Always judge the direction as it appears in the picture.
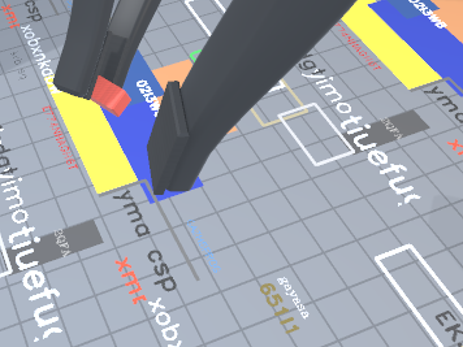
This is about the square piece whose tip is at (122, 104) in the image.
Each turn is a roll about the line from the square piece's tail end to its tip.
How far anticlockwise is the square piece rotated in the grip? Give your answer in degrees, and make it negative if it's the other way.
-19
